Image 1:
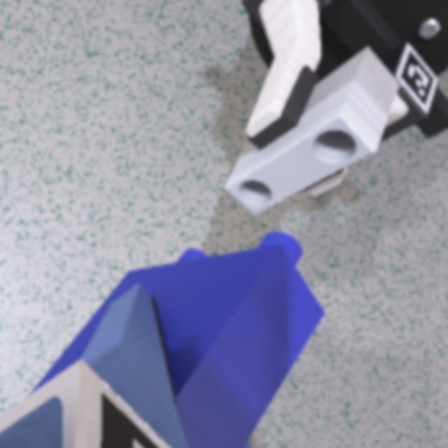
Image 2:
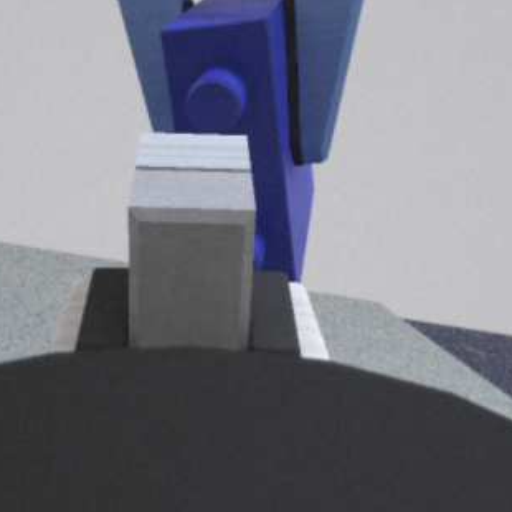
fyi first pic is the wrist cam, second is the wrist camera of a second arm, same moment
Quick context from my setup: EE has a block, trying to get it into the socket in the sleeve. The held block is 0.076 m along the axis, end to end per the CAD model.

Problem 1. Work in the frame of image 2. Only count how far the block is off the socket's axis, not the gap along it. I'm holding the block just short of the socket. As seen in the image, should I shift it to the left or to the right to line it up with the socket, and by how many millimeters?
To the left, 5 mm
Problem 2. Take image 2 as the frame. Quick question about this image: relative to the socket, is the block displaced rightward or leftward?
It's displaced rightward.
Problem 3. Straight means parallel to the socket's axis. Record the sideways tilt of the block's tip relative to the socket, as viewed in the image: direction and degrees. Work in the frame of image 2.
Left, 8°
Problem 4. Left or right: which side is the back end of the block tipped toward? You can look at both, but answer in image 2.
Right
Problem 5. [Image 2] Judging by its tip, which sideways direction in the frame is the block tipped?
Left
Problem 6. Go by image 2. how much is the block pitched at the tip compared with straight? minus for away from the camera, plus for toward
+5°
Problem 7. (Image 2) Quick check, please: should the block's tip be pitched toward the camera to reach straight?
No
